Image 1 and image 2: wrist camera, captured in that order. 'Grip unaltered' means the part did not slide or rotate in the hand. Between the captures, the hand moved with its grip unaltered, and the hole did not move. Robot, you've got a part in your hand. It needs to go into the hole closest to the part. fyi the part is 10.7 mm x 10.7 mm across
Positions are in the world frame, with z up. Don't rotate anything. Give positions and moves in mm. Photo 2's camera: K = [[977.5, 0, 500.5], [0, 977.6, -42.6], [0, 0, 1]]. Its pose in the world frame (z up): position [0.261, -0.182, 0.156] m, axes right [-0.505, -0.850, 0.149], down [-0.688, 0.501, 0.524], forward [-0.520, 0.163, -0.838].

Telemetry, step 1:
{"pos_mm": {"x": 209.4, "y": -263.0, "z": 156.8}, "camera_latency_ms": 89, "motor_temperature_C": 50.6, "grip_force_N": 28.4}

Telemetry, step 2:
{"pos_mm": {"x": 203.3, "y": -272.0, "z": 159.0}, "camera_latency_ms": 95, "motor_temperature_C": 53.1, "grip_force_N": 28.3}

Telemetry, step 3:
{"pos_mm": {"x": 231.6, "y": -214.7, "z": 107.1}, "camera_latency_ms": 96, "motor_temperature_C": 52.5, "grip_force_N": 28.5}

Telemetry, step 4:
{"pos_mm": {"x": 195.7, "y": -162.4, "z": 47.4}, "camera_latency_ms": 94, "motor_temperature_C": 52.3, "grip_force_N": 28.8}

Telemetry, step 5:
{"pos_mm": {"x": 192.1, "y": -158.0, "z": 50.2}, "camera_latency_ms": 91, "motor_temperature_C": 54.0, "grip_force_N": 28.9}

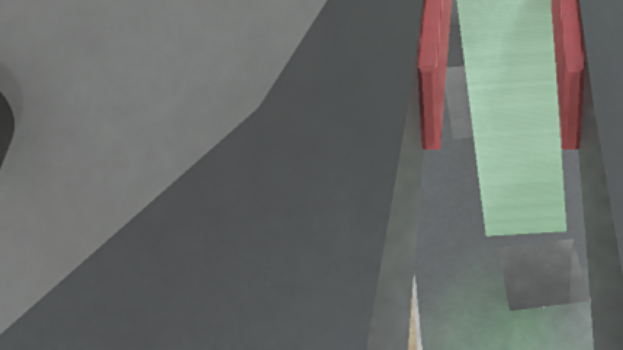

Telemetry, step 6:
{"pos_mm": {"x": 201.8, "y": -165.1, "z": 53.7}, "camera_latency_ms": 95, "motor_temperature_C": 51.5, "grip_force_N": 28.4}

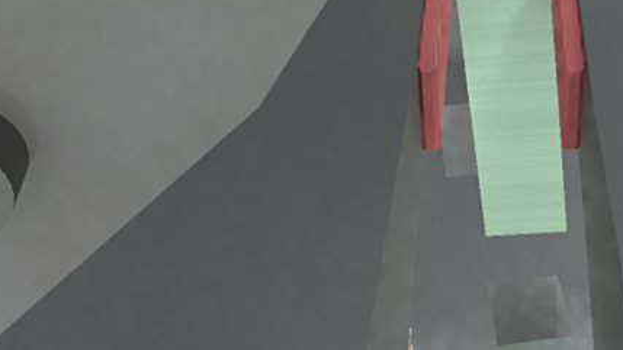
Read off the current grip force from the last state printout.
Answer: 28.4 N

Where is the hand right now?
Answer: {"x": 201.8, "y": -165.1, "z": 53.7}

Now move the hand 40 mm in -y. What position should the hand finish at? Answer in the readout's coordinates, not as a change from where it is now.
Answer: {"x": 201.8, "y": -205.1, "z": 53.7}

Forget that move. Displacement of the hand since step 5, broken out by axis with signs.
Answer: {"x": 9.7, "y": -7.1, "z": 3.5}

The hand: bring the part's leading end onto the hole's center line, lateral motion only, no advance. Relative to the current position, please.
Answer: {"x": -0.4, "y": -0.6, "z": 0.1}
